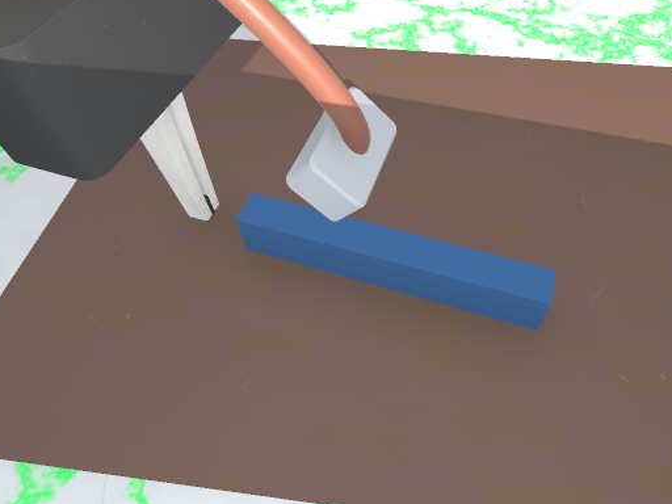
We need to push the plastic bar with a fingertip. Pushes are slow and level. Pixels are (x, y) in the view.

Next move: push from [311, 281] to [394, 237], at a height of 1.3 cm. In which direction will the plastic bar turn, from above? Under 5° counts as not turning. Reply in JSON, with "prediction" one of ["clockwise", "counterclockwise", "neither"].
{"prediction": "clockwise"}
